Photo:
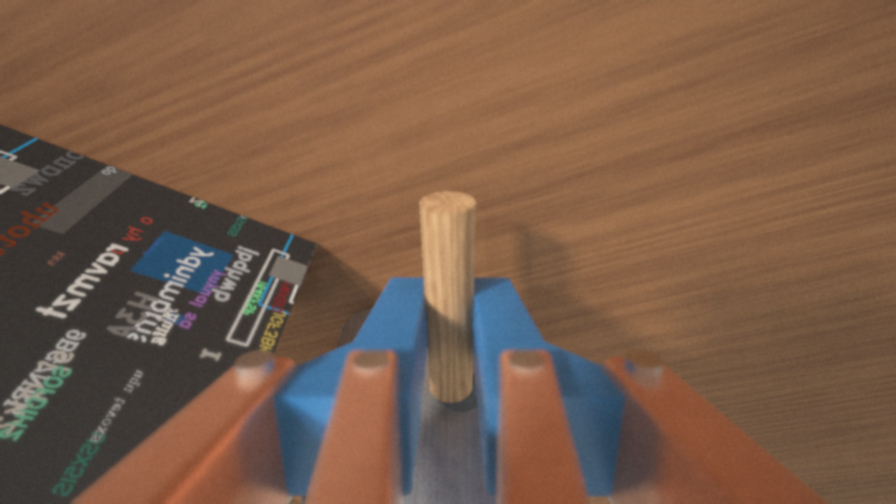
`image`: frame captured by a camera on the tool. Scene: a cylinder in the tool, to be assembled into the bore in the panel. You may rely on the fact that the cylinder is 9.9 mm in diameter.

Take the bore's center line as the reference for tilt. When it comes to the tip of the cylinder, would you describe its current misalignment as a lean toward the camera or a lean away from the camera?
Toward
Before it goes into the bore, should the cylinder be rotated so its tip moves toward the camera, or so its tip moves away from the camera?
It should be rotated so its tip moves away from the camera.
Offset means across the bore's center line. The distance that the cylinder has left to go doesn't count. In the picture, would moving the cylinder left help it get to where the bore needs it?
No
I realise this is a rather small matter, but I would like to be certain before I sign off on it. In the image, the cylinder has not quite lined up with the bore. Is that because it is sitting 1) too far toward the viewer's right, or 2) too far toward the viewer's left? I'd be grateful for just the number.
2
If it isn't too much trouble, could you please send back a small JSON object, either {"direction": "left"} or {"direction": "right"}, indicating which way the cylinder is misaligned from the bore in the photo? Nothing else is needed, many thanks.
{"direction": "left"}
